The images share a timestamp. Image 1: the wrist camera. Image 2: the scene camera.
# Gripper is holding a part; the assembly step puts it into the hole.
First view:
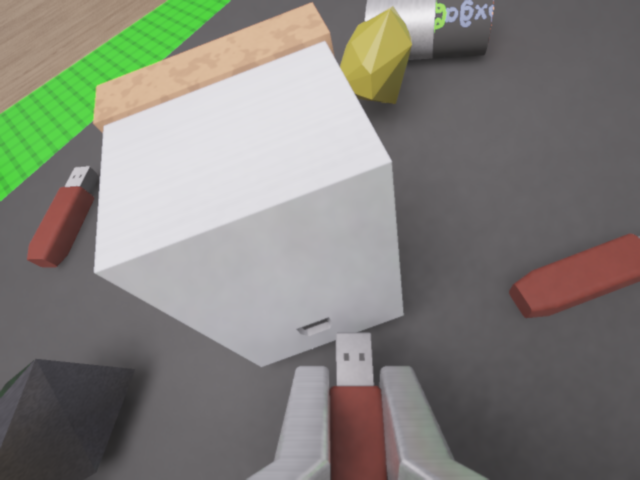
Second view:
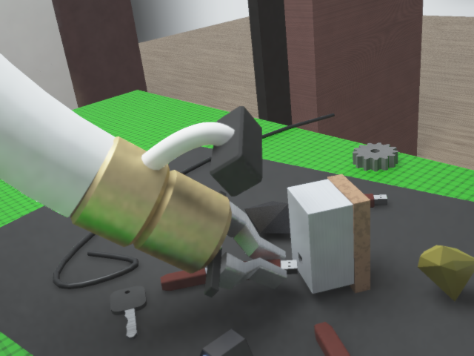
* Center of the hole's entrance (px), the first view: (316, 327)
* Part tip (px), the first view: (352, 336)
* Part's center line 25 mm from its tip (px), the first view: (356, 454)
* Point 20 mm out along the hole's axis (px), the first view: (340, 411)
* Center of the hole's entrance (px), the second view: (300, 259)
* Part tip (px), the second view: (297, 267)
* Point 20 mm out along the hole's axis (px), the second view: (274, 265)
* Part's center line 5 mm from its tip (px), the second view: (290, 267)
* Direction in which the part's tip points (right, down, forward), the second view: [0.99, -0.08, -0.10]
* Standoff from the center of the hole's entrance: 5 mm
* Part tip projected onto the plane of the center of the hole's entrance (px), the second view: (304, 265)
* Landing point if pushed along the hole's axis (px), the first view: (345, 317)
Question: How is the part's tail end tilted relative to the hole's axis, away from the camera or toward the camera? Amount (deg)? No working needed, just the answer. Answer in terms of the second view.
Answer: Away, 14 degrees
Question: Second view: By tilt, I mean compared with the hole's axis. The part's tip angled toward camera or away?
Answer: toward
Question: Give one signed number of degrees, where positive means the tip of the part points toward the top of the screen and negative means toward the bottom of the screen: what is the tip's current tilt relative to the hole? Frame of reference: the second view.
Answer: -10
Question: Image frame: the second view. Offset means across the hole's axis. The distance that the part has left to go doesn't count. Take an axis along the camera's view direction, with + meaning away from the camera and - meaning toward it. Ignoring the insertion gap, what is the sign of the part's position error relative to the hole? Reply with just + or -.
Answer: -
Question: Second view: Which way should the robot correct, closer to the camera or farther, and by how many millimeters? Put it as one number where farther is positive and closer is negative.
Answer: +6 mm
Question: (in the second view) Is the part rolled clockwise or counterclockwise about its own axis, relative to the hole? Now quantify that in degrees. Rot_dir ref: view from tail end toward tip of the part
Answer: Clockwise, 12 degrees
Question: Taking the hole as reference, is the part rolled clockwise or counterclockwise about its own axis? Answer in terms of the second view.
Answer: Clockwise
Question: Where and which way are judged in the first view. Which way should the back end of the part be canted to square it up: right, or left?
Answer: It should be canted right.
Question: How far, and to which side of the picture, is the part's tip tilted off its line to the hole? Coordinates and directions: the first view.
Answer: 17° to the right
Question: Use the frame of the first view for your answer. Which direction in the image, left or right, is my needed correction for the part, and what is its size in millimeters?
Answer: Left, 8 mm
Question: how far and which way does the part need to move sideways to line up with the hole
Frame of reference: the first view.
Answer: 8 mm left
